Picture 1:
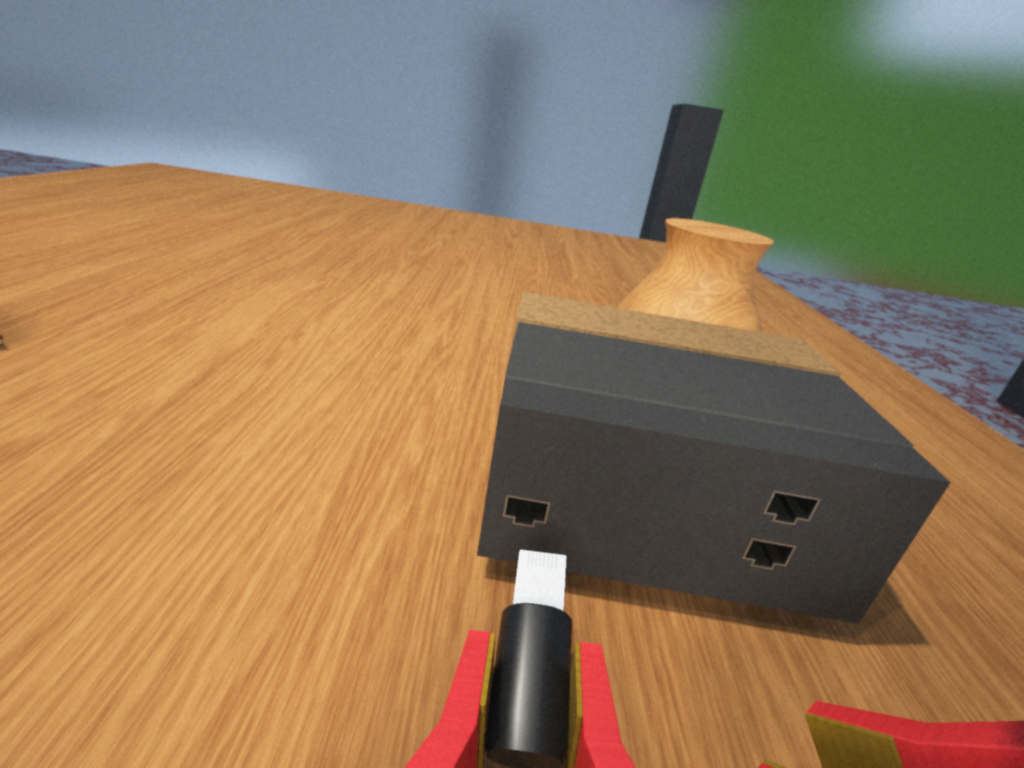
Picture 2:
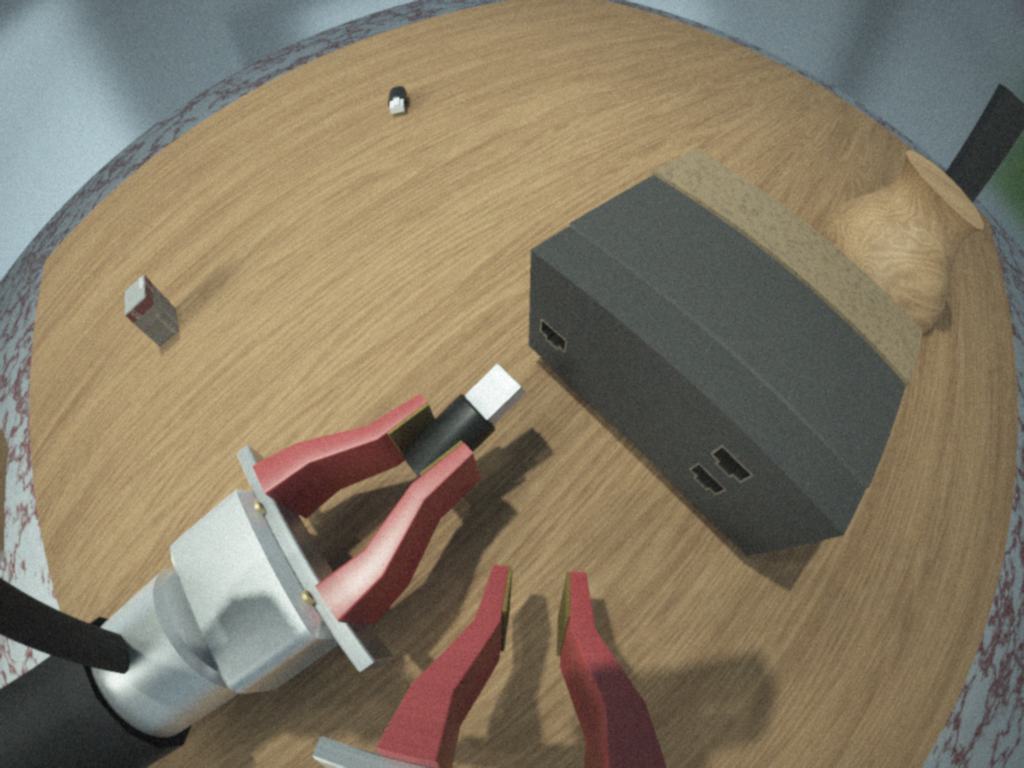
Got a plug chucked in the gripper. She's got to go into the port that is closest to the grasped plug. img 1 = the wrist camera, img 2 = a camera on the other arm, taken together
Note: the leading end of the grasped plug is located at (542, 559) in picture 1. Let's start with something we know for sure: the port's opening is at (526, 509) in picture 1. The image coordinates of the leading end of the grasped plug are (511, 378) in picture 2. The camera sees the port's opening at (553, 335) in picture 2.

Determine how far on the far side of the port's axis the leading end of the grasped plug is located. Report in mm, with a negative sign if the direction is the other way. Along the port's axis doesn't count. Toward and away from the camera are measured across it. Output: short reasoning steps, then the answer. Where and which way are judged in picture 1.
Picture 1: tip at (542, 559), port at (526, 509)
Picture 2: tip at (511, 378), port at (553, 335)
Let g be the gap along the axis, d the offset away from picture 1's camera, and s the offset to the right in picture 1
s ≈ 5.5 mm
In picture 1 it looks 11.9 mm out along the axis: 0.64 g + 0.77 d - 0.02 s = 11.9
In picture 2 it looks 19.2 mm out along the axis: 0.91 g + 0.37 d - 0.2 s = 19.2
Solving: g = 24.1 mm, d = -4.4 mm
=> -4.4
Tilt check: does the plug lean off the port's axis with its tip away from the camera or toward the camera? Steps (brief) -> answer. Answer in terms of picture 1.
If it were straight, the plug would be seen about 45° from end-on
It's seen about 60° from end-on
Its rear end leans 60 - 45 = 15° away from the camera, so its tip points toward the camera
=> Toward
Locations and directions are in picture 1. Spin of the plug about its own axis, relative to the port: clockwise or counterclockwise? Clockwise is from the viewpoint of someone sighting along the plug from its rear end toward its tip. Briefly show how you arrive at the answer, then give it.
Across its tip, its midline runs from (519, 556) to (564, 561)
Matched to the port, that would run from (519, 555) to (564, 563)
So it's rolled about 5° counterclockwise
=> Counterclockwise
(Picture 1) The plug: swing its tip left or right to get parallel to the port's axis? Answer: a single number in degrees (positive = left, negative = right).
1
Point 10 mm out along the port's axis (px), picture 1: (523, 532)
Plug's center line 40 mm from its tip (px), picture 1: (526, 740)
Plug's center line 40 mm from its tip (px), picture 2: (426, 463)
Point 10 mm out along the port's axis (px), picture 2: (533, 351)
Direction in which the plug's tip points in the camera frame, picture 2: [0.71, -0.70, 0.06]
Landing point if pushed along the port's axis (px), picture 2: (564, 336)
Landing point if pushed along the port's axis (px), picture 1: (545, 498)
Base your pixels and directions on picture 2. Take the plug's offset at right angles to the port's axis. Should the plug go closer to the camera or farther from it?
Farther
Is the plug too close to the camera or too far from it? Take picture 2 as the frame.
Too close
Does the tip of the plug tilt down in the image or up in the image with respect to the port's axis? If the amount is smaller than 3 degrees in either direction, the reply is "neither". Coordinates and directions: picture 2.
Up
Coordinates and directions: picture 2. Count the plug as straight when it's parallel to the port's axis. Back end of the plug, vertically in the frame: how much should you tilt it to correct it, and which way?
6°, up
